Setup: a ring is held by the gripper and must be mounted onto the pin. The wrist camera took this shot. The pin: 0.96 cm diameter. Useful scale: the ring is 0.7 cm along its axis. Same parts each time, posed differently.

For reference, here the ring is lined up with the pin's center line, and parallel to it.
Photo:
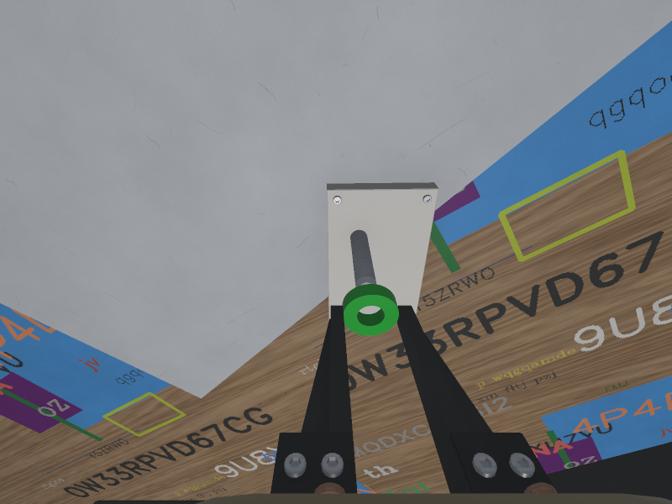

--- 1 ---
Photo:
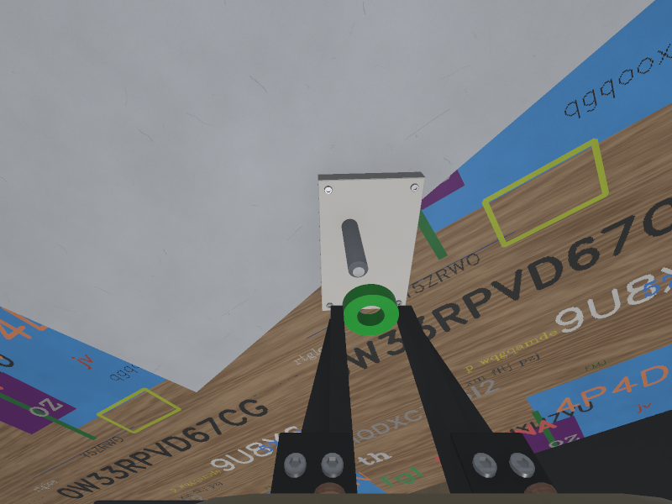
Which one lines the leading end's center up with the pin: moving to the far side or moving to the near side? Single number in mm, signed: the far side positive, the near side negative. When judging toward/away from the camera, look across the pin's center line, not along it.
-2.3
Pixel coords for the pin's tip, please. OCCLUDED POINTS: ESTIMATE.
(358, 272)
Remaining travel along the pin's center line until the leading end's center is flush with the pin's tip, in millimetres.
20.2 mm

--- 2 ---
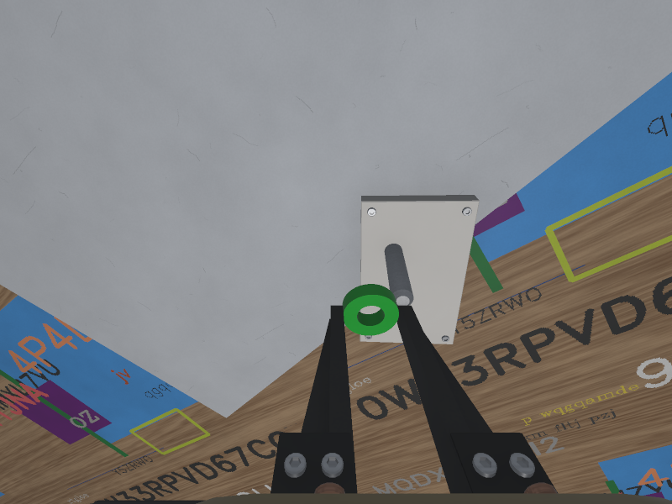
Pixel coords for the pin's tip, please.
(402, 301)
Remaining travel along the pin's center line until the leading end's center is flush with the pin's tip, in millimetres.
2.6 mm

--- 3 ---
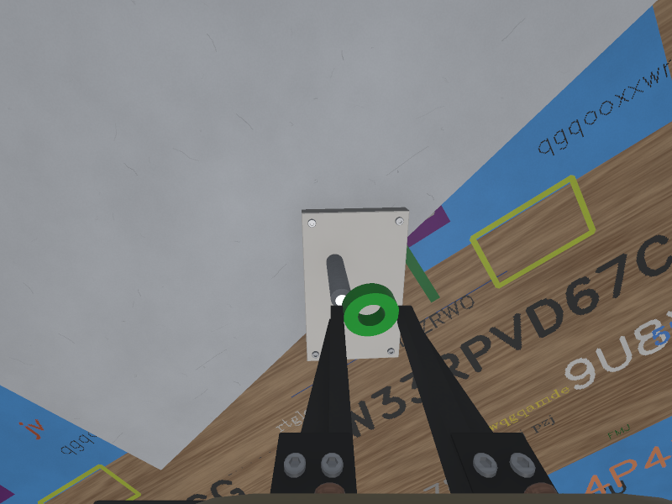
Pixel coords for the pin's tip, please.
(341, 300)
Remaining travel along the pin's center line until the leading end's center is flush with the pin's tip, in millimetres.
4.5 mm

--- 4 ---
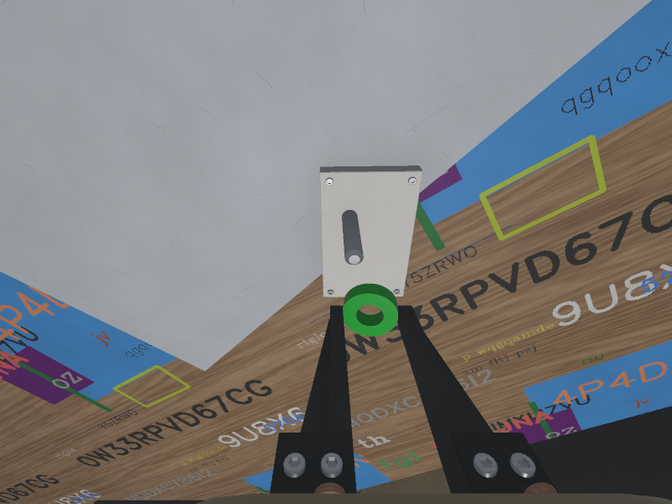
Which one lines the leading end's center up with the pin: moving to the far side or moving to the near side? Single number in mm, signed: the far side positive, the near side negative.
-1.1
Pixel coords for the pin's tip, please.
(354, 259)
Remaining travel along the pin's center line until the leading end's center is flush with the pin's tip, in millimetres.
31.5 mm

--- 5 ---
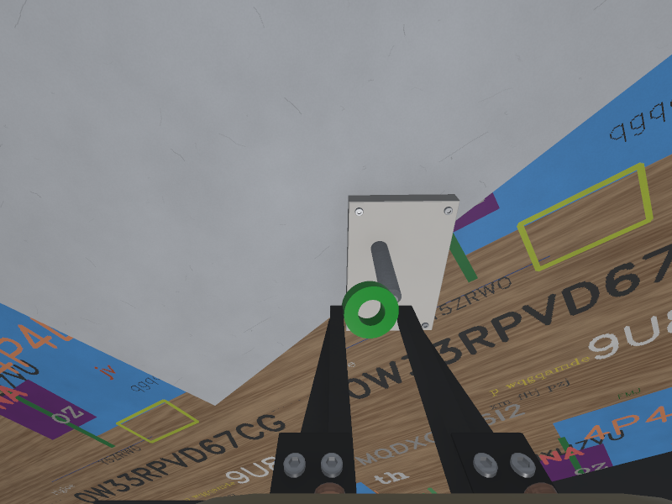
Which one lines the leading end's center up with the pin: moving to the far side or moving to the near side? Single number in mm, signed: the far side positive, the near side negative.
+7.5
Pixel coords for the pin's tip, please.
(391, 300)
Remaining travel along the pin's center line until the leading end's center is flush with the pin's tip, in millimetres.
9.3 mm

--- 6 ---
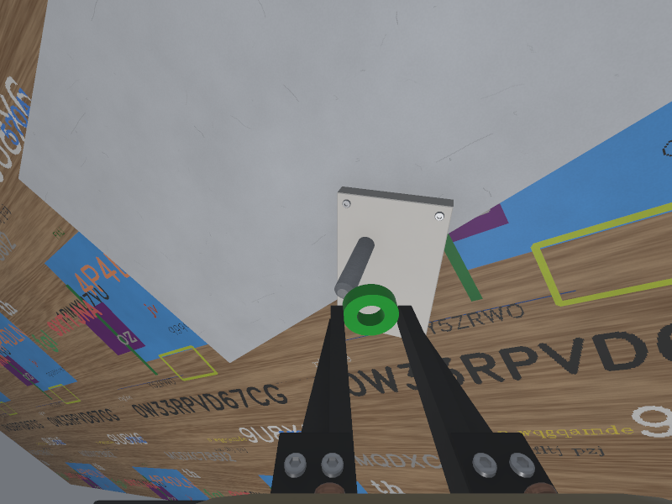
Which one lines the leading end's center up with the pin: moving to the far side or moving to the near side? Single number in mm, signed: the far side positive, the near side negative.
+5.6
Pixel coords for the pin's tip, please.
(343, 294)
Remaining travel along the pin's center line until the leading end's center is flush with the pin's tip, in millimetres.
5.7 mm
